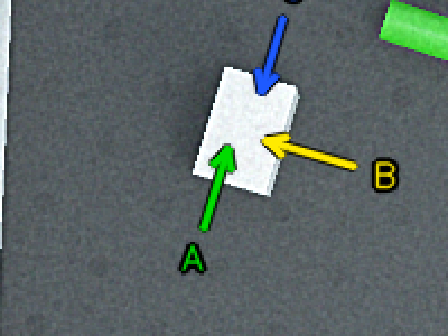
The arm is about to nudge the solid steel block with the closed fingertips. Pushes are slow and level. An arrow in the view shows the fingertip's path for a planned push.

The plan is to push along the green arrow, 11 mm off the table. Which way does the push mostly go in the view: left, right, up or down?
up

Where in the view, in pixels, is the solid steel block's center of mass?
(248, 133)

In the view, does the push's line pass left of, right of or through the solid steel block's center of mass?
Left of it

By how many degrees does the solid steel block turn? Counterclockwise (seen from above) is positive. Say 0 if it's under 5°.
-11
